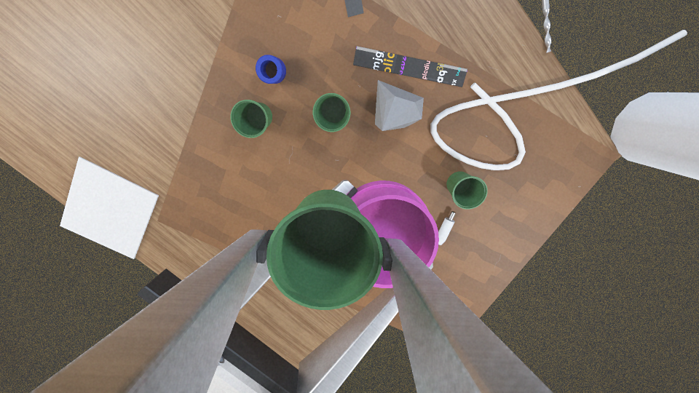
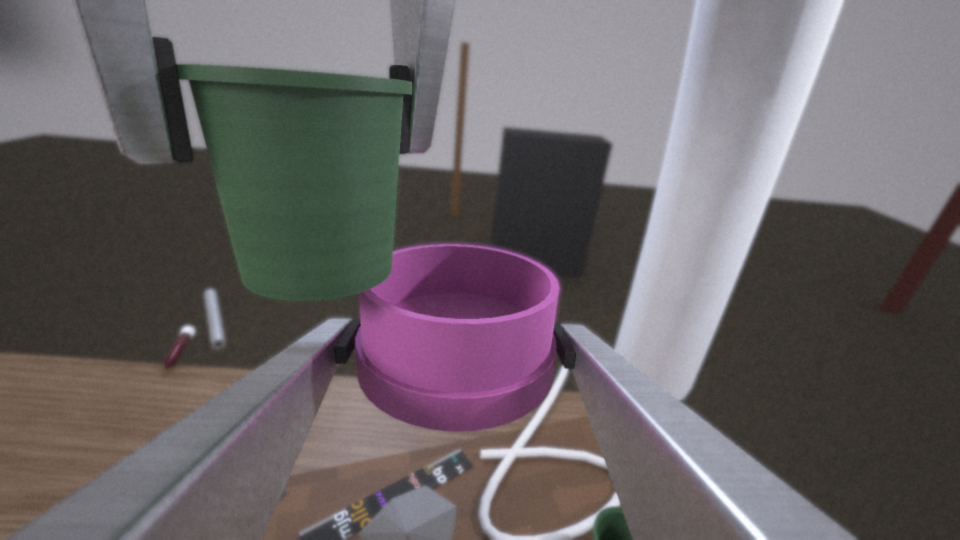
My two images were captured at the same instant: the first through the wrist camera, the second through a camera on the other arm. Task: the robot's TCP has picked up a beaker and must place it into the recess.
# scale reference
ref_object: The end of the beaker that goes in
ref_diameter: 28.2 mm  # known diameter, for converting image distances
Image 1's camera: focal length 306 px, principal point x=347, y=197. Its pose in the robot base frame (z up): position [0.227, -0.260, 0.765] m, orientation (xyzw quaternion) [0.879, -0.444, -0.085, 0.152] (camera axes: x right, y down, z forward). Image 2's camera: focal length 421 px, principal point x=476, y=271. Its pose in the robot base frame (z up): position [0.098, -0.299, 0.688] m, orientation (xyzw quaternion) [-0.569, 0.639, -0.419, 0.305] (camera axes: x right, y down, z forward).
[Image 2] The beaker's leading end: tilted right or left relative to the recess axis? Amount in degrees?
0.0 degrees
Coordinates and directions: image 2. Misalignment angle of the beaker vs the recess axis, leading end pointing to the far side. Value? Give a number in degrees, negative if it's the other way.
0.0
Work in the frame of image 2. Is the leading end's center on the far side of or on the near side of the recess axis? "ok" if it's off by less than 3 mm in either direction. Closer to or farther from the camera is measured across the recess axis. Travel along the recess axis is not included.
near side
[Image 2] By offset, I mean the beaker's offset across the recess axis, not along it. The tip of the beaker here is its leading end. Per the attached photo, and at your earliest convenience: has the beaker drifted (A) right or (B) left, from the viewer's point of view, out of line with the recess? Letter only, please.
B
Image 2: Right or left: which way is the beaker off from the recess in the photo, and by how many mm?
Left, 29.6 mm
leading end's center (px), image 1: x=327, y=221
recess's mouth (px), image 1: x=389, y=243
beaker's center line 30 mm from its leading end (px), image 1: x=325, y=251
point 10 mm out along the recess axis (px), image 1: x=393, y=253
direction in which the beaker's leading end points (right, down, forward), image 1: [-0.04, -0.26, 0.97]
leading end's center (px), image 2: x=320, y=270
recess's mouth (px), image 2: x=460, y=275
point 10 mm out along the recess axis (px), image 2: x=462, y=234
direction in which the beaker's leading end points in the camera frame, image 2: [-0.06, 0.93, 0.38]
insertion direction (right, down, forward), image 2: [-0.06, 0.93, 0.38]
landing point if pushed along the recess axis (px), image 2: x=322, y=289
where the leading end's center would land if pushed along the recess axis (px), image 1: x=328, y=218
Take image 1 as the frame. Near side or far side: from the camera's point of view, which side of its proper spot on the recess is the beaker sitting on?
Near side
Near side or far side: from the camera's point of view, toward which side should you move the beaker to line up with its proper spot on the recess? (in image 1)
Far side
